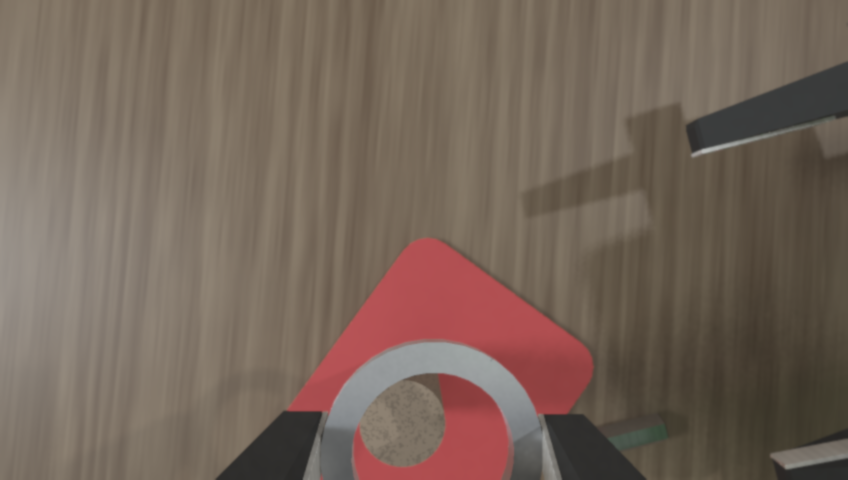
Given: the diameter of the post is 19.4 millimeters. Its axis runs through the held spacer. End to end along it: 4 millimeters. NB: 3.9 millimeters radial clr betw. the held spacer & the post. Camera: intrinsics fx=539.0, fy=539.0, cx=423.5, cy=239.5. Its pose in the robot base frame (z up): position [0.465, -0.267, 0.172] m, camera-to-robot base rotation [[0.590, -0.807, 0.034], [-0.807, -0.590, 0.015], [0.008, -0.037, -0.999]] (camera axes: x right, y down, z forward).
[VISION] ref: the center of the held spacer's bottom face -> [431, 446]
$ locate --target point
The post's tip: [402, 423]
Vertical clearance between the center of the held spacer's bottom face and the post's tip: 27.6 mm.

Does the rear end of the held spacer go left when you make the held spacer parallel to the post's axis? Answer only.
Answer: yes

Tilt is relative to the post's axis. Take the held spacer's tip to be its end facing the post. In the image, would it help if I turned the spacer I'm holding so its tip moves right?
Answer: Yes

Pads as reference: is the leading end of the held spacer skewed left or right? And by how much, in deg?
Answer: 4.9 deg left

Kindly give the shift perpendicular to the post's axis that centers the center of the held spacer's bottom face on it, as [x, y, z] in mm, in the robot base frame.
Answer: [-7.0, 2.2, 0.0]
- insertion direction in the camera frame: [-0.01, 0.04, 1.00]
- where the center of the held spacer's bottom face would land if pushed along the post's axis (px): [428, 403]

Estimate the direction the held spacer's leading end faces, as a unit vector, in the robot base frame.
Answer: [-0.04, 0.05, -1.00]

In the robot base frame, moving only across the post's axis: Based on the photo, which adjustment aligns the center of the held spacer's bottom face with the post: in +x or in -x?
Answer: -x

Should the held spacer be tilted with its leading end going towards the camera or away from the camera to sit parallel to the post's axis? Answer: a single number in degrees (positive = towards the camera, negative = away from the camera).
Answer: 0.1
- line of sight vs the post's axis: 16.8 deg

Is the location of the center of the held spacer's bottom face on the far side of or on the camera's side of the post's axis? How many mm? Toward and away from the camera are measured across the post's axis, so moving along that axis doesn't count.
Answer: 4.5 mm to the camera's side

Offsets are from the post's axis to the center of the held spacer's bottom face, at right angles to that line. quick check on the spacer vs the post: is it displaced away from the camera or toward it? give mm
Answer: toward the camera, 4.5 mm

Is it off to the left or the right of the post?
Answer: right

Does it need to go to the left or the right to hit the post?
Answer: left

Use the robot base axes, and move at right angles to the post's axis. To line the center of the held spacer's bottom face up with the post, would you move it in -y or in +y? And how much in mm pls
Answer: 2.2 mm +y
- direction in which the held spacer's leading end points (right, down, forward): [-0.07, 0.04, 1.00]
